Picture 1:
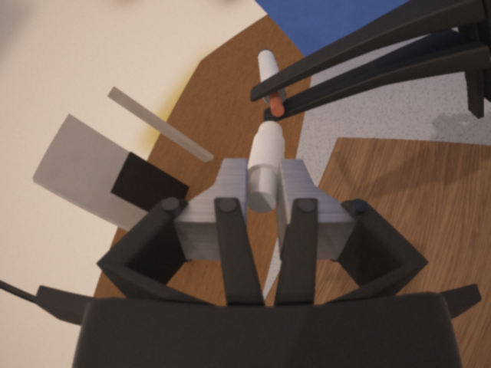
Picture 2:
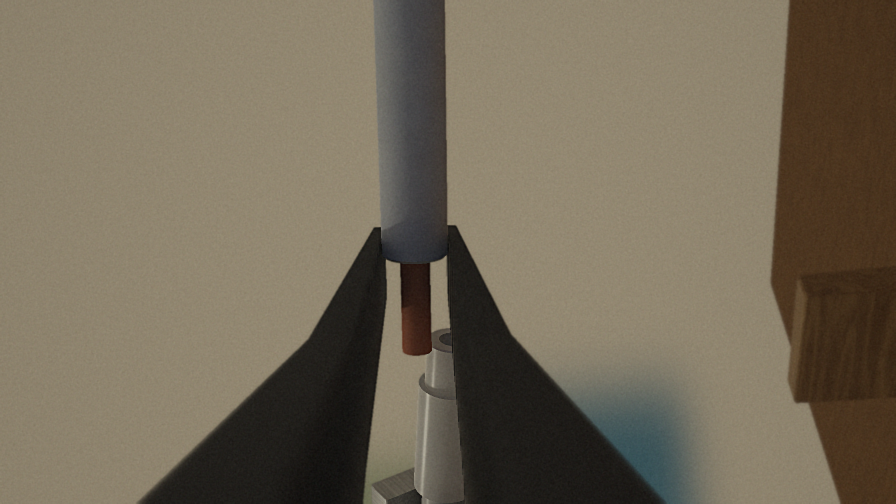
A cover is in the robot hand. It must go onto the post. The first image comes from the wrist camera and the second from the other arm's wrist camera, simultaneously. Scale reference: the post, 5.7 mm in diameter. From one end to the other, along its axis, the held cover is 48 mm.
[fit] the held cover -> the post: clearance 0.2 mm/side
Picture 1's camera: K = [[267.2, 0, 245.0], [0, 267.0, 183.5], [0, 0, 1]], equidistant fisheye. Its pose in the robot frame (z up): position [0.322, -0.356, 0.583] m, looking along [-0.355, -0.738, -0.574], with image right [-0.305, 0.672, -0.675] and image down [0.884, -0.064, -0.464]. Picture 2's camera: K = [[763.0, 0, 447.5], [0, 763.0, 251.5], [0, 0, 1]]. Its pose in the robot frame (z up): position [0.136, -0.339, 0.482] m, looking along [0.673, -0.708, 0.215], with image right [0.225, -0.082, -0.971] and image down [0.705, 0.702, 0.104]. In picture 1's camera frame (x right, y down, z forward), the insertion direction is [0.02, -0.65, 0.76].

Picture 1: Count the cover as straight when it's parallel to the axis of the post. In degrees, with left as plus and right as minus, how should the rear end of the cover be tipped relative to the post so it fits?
-7°
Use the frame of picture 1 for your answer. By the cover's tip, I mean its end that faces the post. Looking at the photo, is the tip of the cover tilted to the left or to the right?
To the right.
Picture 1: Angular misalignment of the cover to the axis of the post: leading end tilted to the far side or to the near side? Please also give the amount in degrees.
1 degree to the far side
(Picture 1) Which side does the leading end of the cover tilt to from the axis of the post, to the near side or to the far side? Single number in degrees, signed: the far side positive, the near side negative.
+1
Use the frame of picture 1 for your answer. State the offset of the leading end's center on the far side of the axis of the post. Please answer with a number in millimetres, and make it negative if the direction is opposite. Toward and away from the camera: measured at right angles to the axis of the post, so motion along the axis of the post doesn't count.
+9.6
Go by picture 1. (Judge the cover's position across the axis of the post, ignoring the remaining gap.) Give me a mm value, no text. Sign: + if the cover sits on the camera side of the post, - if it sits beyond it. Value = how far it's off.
-9.6
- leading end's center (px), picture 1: [270, 131]
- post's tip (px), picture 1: [277, 110]
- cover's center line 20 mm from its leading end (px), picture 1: [267, 155]
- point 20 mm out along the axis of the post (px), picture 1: [282, 132]
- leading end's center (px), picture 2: [454, 339]
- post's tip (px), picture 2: [417, 350]
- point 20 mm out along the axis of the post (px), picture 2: [419, 443]
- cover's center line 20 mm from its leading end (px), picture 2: [448, 423]
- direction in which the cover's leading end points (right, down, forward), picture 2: [0.06, -0.94, -0.34]
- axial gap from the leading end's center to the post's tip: 0.8 mm
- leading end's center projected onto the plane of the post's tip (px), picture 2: [454, 335]
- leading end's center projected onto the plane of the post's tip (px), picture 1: [270, 130]
